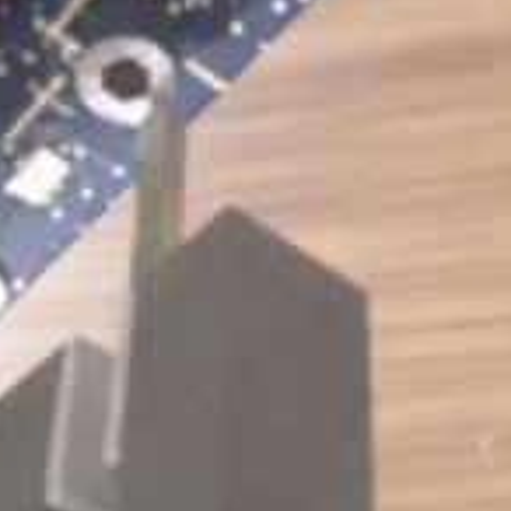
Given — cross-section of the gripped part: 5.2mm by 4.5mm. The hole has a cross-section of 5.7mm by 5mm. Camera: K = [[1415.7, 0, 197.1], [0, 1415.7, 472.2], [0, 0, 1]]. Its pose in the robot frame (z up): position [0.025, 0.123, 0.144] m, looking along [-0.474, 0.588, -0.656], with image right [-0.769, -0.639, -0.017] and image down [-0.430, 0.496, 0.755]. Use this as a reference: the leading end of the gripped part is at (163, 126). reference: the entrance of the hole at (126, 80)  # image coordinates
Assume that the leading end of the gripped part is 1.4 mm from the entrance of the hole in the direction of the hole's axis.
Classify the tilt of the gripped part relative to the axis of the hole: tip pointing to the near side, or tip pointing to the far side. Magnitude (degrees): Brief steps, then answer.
Tip at (163, 126)
20 mm back along its center line: (156, 257)
If it were straight, that would be at (156, 257)
The difference has a component of 0.0 px to the far side
At about 8.45 px/mm, that's 0.0 / 8.45 = 0.0 mm
Its rear end leans asin(0.0 / 20) = 0° that way
=> 0 deg

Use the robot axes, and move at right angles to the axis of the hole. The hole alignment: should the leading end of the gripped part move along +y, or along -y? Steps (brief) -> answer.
Move right ≈ -4.0 mm, along [-0.82, -0.57, 0.00]
Move to the far side ≈ -4.0 mm, along [-0.57, 0.82, 0.00]
y: -4.0 × -0.57 + -4.0 × 0.82 = -1.0 mm
=> -y

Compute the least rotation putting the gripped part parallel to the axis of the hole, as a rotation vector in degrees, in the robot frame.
[0, 0, 0]

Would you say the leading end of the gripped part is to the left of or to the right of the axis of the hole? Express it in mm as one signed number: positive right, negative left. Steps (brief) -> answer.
Tip at (163, 126), hole at (126, 80)
Gap along the axis ≈ 1.4 mm
Pushed straight in, it lands at (163, 118)
Its miss has a component of 40.1 px right
Scale that way ≈ 10.03 px/mm
Offset = 40.1 / 10.03 = 4.0 mm
=> 4.0

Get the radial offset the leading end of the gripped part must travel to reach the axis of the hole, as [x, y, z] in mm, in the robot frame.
[5.6, -1.0, 0.0]

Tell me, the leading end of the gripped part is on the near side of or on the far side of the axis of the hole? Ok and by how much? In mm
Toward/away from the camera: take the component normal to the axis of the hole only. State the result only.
Far side, 4.0 mm

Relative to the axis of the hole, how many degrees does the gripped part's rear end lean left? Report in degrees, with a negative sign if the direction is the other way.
0

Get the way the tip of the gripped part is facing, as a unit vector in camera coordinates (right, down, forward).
[0.02, -0.75, 0.66]
